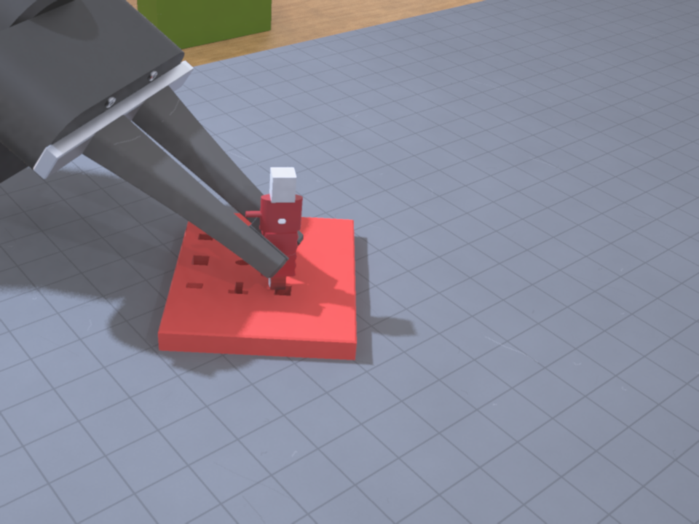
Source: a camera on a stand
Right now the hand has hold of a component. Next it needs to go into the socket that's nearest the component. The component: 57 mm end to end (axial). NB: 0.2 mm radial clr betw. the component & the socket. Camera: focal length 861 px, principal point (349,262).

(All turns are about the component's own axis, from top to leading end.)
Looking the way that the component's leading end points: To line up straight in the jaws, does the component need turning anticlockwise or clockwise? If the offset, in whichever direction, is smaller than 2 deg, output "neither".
clockwise

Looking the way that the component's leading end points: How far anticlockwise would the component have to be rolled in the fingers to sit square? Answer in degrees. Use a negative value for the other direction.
-28

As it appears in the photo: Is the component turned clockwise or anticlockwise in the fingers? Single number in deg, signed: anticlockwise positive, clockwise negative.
28
